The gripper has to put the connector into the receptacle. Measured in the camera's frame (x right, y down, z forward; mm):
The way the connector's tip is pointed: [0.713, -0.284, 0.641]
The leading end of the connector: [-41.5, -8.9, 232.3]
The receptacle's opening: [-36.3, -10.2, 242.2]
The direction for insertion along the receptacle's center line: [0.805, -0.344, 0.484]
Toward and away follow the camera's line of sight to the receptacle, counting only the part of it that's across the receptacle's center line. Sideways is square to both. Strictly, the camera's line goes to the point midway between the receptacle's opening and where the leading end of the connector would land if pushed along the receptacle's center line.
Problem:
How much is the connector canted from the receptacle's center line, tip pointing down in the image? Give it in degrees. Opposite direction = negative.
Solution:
2

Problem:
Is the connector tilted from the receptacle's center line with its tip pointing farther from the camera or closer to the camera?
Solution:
Farther

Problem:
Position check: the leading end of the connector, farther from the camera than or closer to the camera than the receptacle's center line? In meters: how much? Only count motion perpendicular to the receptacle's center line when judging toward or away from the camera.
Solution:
Closer, 0.0059 m

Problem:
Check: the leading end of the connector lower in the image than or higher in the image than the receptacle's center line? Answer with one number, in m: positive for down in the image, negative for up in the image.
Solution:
-0.0014
